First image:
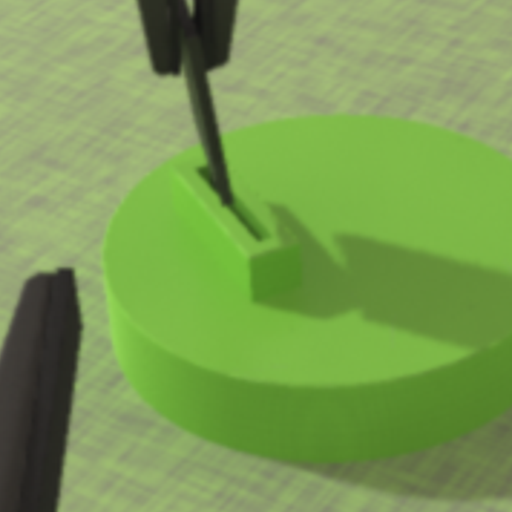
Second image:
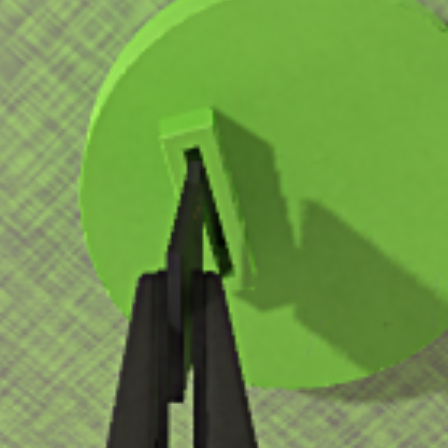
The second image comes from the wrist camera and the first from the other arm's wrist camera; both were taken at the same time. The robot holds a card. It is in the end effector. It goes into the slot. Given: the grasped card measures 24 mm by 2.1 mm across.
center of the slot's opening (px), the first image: (232, 202)
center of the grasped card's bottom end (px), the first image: (214, 164)
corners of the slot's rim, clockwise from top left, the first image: (193, 168), (208, 164), (273, 237), (257, 242)
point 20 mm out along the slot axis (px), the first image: (224, 98)
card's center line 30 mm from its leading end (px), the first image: (180, 8)
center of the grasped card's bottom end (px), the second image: (196, 228)
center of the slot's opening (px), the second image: (210, 214)
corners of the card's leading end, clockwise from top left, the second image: (189, 160), (203, 160), (203, 293), (190, 293)
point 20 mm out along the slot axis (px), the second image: (213, 268)
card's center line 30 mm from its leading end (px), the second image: (176, 324)
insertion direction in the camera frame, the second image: [0.00, -0.45, 0.89]
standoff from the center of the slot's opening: 7.4 mm
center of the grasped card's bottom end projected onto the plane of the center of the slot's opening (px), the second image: (195, 210)
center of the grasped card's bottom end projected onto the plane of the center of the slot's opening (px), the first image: (217, 201)

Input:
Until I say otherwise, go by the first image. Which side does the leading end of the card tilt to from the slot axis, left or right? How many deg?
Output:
right, 6 deg

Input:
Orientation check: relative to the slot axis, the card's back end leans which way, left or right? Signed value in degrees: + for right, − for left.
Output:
-6

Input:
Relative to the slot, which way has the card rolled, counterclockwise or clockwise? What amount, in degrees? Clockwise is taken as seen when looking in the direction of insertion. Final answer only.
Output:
clockwise, 15 deg

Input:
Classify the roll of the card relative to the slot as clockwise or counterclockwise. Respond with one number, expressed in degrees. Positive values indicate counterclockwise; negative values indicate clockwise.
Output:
-15

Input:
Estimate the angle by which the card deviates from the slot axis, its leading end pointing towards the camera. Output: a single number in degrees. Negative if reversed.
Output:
-3

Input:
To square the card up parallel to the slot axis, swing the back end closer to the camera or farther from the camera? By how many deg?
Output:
farther, 3 deg

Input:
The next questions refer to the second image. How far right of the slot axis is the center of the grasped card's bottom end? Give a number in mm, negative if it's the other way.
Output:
-2.3

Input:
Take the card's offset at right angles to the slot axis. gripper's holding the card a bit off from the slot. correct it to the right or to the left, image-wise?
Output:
to the right
